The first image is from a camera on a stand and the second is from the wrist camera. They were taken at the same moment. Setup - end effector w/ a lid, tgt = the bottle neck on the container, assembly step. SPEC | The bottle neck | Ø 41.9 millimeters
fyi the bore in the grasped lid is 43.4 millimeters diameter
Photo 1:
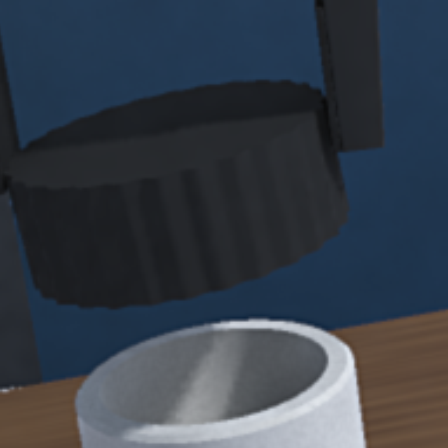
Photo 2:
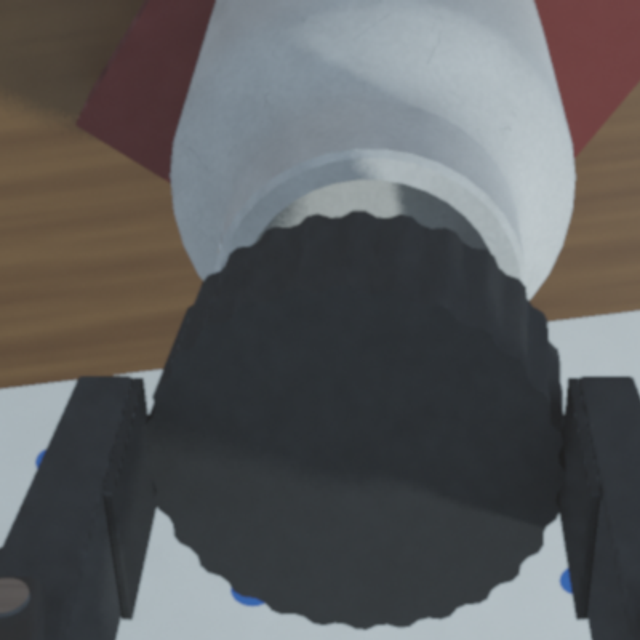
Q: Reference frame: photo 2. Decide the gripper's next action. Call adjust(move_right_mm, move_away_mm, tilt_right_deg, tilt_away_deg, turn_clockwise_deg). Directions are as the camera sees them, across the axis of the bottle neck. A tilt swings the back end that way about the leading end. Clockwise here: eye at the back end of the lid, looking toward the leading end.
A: adjust(0.2, -0.3, 5, 0, 0)
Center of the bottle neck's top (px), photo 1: (214, 373)
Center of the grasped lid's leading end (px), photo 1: (192, 242)
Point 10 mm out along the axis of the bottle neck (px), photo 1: (204, 311)
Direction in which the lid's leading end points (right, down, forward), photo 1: [0.19, 0.95, 0.26]
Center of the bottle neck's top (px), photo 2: (370, 299)
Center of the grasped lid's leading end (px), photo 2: (367, 388)
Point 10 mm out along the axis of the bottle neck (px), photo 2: (369, 338)
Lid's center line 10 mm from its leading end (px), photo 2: (359, 434)
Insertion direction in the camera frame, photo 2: [0.00, -0.60, 0.80]
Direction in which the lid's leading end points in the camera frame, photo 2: [0.08, -0.59, 0.81]
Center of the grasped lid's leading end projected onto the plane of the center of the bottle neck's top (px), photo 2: (369, 301)
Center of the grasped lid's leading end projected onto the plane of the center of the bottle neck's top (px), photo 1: (212, 374)
